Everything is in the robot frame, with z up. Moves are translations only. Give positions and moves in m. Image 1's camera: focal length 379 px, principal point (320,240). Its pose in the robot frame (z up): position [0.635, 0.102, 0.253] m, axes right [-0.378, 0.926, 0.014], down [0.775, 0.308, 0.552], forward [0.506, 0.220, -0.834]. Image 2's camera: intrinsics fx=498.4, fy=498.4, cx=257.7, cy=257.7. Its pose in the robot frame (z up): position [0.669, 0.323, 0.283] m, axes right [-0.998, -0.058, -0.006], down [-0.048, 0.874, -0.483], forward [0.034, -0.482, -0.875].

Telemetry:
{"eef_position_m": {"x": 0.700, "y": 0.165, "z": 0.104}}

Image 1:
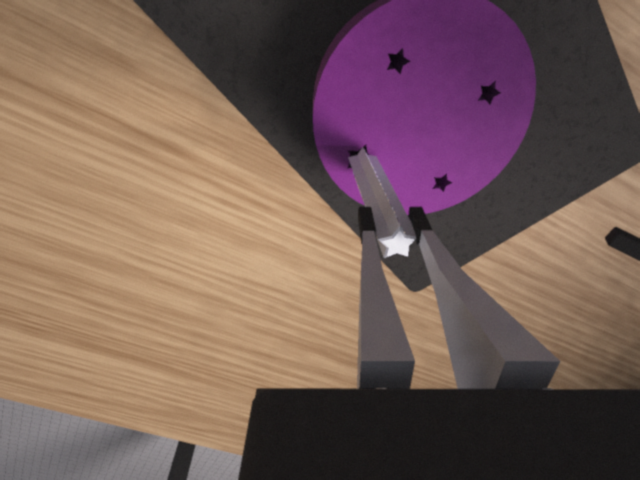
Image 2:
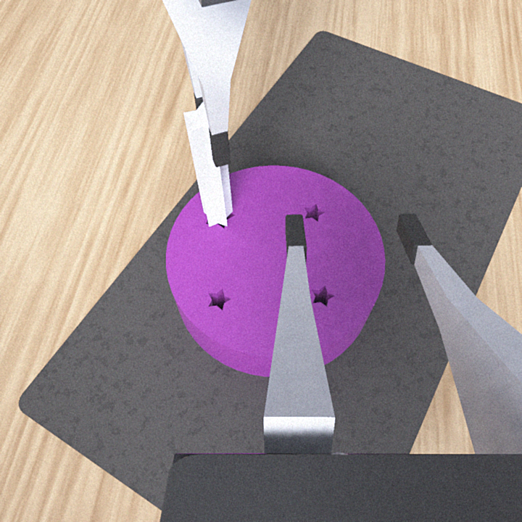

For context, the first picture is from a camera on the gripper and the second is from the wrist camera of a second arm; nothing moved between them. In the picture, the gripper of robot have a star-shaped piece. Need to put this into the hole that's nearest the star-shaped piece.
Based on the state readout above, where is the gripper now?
{"x": 0.700, "y": 0.165, "z": 0.104}
